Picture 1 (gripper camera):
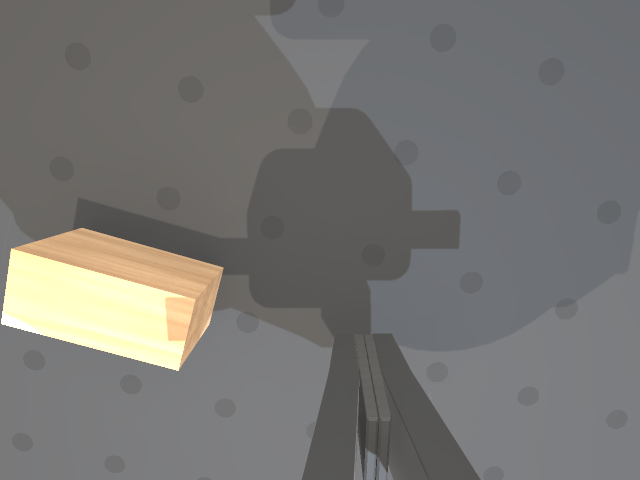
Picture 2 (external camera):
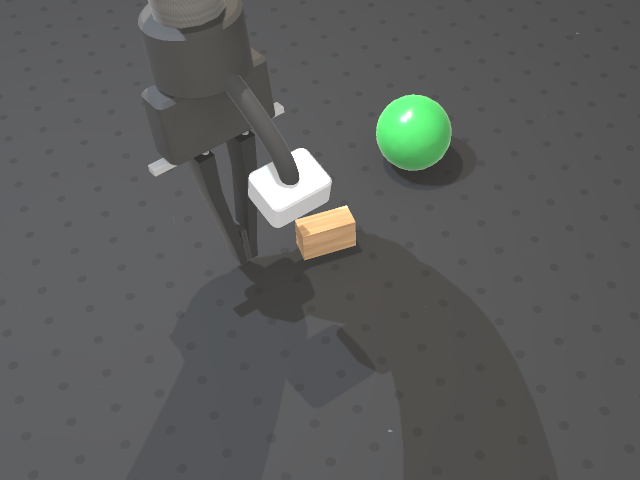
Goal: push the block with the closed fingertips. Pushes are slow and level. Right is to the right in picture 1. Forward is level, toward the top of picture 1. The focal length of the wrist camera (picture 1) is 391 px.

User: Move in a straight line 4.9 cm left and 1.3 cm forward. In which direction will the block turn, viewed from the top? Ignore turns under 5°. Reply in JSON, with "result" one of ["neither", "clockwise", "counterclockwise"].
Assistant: {"result": "neither"}

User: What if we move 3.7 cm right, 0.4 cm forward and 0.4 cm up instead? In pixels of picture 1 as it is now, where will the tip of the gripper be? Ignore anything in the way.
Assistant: (498, 357)
